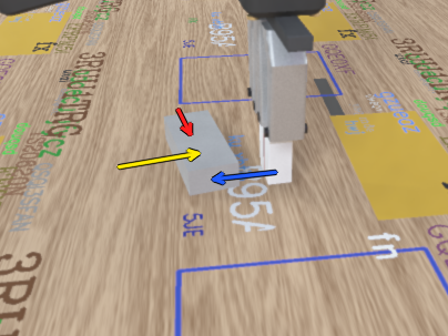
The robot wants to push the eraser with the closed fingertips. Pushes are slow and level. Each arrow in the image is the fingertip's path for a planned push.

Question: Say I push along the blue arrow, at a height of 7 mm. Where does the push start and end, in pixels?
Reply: From (275, 172) to (213, 179)

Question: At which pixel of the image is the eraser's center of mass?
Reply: (199, 149)

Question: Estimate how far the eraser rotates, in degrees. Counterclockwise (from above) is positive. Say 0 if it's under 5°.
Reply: -24
